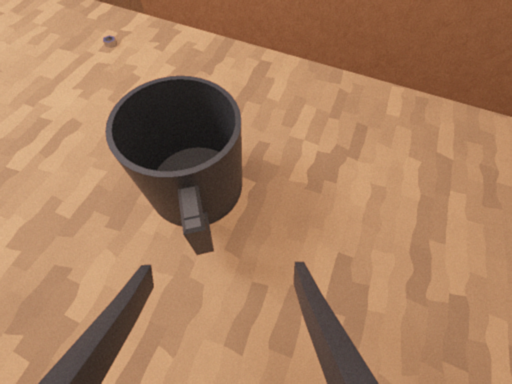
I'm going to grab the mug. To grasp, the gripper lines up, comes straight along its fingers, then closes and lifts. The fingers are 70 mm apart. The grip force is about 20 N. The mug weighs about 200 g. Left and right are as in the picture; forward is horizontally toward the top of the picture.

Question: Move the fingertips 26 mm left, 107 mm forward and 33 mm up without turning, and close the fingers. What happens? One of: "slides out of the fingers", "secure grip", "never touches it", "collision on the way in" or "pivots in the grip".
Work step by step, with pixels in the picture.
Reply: Open fingertips: [122, 71] and [245, 73]
Their height above the table: 96 mm
Way in: clear.
Between the pads: nothing. They close 19 mm short of it.
Answer: never touches it
